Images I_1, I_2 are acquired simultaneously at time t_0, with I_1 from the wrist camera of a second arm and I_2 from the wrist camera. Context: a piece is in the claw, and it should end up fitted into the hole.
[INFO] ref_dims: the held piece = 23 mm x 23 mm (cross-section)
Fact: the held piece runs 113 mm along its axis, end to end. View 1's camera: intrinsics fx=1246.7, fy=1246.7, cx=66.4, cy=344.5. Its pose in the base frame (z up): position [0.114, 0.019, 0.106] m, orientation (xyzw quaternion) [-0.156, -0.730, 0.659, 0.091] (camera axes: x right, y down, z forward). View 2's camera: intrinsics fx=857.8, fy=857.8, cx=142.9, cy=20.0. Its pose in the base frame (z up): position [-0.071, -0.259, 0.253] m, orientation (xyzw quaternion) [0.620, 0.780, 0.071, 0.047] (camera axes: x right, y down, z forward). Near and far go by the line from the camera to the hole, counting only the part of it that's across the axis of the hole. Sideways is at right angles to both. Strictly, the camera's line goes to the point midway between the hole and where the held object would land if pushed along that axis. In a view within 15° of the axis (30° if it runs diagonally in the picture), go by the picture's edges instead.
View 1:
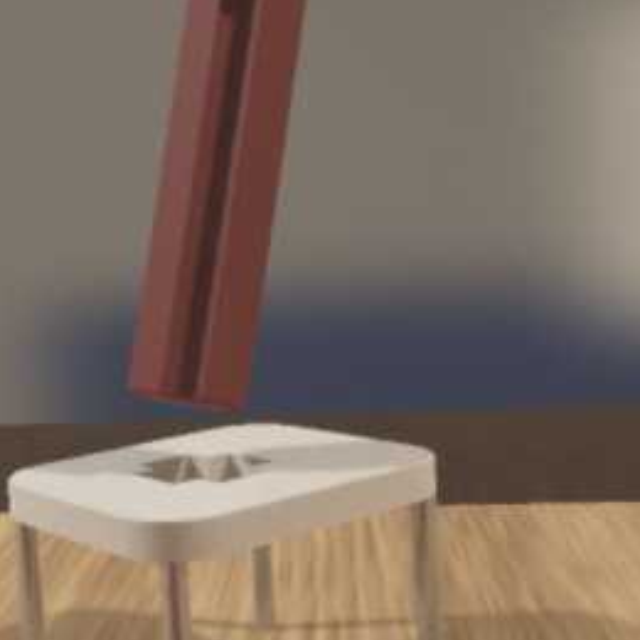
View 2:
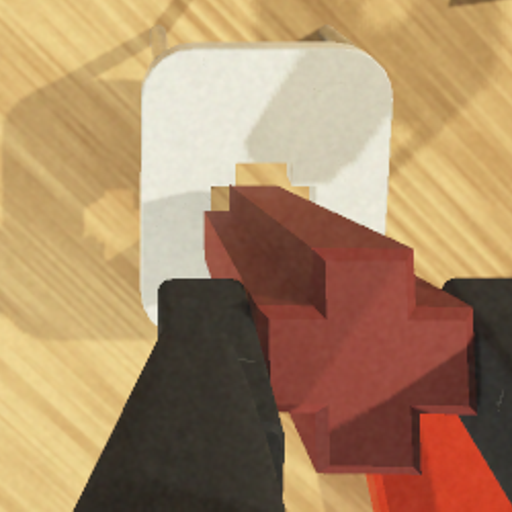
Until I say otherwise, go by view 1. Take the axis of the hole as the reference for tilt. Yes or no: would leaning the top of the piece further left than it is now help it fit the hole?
yes
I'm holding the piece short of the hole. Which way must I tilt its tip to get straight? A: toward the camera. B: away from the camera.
B
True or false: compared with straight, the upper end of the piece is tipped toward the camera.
False
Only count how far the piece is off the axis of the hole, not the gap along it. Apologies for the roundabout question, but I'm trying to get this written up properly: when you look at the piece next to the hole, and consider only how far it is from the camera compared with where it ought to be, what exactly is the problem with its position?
It's too far from the camera
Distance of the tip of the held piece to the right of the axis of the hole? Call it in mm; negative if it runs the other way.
-2.7
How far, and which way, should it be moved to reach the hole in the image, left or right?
2.7 mm right
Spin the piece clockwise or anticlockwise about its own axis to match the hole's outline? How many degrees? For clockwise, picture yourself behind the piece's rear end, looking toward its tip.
0°
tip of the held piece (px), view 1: (185, 403)
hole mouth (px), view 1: (202, 467)
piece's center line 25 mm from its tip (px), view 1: (203, 285)
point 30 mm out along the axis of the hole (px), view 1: (194, 322)
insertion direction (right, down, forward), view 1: [0.07, 0.99, 0.11]
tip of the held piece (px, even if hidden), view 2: (252, 234)
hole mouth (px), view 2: (263, 213)
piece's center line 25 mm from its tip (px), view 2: (265, 248)
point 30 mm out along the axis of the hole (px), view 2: (284, 267)
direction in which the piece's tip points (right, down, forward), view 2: [0.02, 0.13, 0.99]
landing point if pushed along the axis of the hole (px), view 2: (245, 212)
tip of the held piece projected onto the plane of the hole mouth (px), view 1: (189, 464)
